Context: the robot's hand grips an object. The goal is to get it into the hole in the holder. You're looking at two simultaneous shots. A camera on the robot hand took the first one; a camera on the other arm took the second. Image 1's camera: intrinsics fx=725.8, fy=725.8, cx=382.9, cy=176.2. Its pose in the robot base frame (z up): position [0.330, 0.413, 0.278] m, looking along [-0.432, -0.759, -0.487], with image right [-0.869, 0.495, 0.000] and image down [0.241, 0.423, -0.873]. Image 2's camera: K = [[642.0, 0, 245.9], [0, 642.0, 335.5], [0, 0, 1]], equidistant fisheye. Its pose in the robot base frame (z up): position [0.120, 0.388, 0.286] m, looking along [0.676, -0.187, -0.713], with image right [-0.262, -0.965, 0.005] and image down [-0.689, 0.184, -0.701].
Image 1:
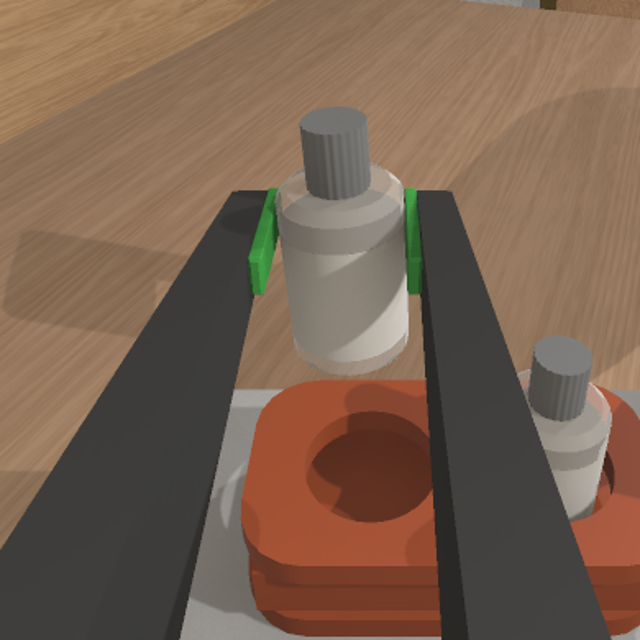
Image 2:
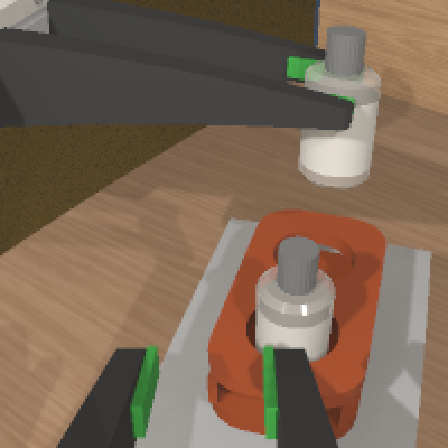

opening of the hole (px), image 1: (371, 462)
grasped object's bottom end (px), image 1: (352, 341)
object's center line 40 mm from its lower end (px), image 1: (336, 161)
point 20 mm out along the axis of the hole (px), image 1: (370, 394)
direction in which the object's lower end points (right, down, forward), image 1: [0.04, 0.87, 0.49]
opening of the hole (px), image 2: (314, 255)
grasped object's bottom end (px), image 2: (333, 175)
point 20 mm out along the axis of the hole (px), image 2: (318, 206)
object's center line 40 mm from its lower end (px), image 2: (344, 55)
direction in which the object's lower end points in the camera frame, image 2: [-0.01, 0.73, 0.68]
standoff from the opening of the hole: 31 mm
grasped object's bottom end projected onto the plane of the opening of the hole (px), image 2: (325, 250)
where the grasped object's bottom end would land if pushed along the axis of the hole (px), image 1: (355, 449)
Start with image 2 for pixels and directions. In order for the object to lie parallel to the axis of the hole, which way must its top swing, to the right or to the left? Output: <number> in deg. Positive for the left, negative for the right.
0
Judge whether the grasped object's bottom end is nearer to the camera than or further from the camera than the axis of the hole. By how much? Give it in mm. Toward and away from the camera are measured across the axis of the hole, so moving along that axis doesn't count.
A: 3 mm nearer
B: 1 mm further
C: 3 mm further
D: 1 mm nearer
C
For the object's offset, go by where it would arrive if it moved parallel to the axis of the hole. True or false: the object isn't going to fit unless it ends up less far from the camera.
True
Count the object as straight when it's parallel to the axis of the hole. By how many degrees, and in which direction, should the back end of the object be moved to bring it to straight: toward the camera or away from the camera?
2°, toward the camera
